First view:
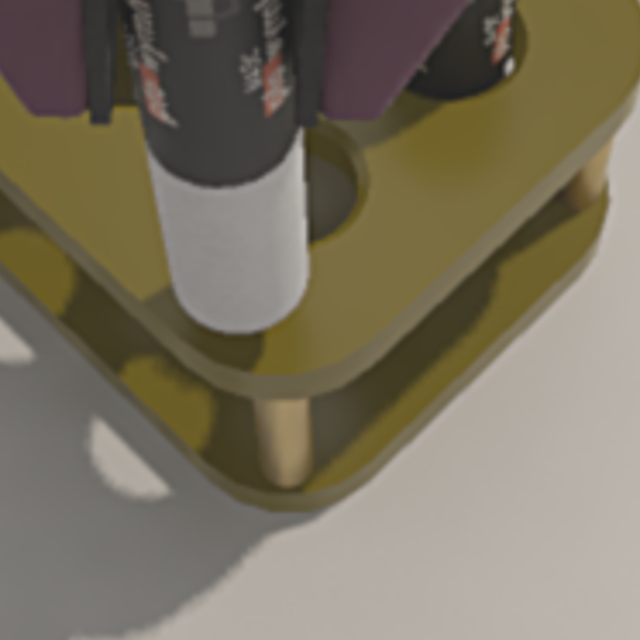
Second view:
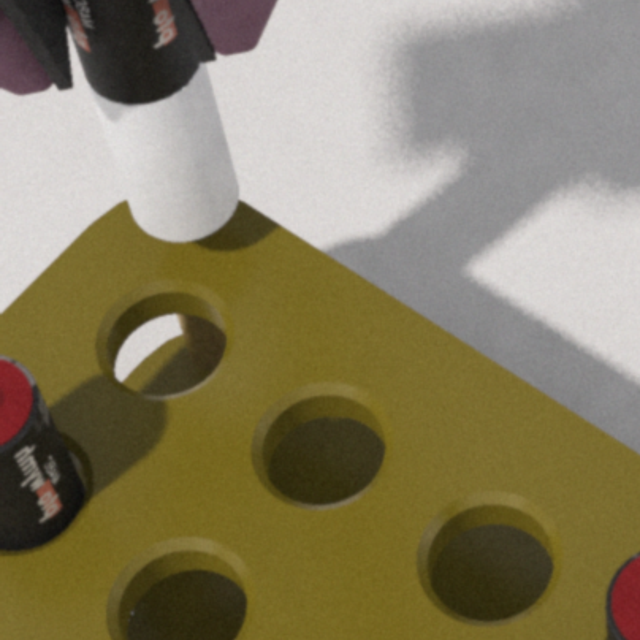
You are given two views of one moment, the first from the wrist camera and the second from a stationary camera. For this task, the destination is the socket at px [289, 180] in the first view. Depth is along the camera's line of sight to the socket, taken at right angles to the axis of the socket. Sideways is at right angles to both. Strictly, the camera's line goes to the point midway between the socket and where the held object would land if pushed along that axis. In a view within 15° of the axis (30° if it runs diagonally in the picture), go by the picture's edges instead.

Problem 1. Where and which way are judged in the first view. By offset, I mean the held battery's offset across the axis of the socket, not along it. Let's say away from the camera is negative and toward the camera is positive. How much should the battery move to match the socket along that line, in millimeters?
-11.3 mm
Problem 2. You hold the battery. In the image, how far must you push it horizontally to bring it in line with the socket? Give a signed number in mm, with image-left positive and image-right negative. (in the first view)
-4.6 mm
